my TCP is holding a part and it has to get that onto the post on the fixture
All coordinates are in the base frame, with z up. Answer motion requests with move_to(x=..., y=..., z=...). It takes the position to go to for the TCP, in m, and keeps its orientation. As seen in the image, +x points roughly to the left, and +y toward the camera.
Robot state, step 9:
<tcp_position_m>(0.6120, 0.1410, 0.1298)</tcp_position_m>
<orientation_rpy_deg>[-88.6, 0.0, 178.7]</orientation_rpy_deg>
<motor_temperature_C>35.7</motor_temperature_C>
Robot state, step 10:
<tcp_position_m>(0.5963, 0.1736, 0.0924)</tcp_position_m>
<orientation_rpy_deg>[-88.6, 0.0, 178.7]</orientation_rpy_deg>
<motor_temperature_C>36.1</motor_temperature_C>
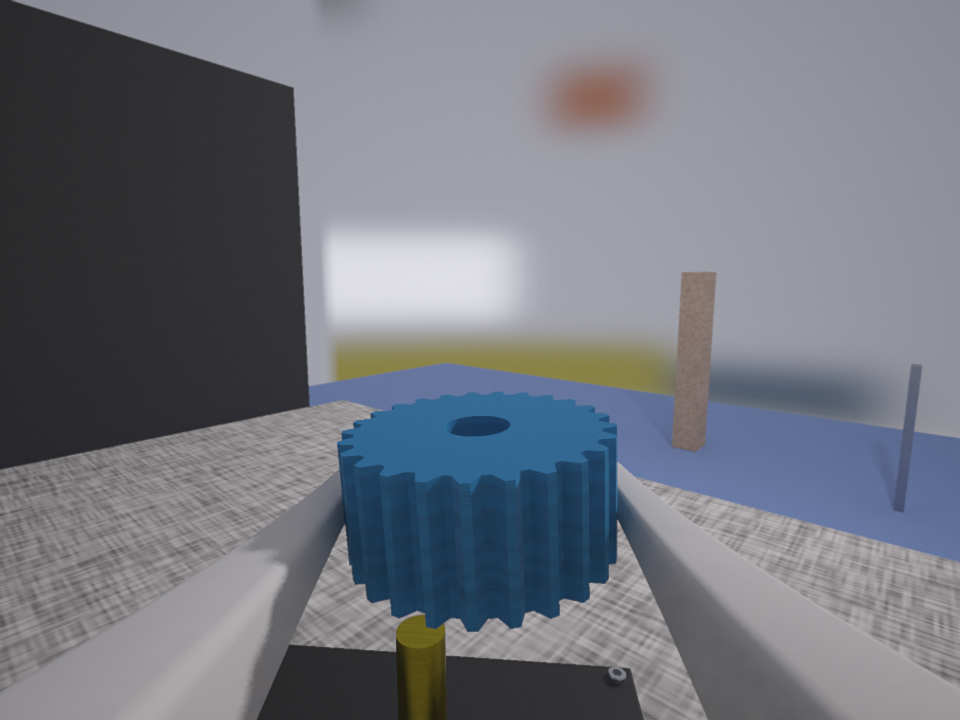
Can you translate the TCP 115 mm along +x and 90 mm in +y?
move_to(x=0.7113, y=0.2636, z=0.0924)
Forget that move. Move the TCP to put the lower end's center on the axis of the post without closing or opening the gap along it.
move_to(x=0.6098, y=0.1685, z=0.0924)
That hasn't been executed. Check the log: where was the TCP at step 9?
(0.6120, 0.1410, 0.1298)
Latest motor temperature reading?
36.1 C
